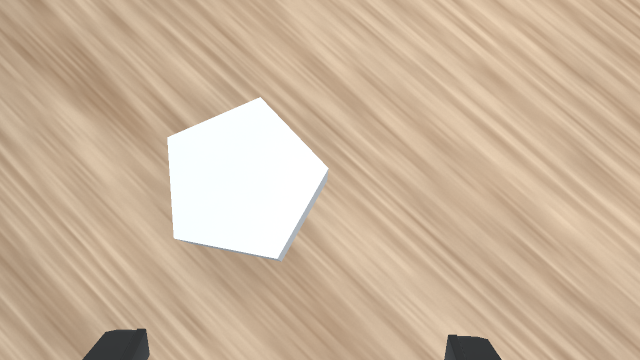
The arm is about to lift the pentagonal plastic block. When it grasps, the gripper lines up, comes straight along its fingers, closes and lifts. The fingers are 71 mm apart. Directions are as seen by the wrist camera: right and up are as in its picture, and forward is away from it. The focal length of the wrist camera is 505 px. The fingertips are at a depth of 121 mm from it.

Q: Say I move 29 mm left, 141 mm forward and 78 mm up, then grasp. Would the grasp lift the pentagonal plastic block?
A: No.

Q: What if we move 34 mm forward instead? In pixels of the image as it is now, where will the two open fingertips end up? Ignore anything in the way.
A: (186, 305) and (417, 309)
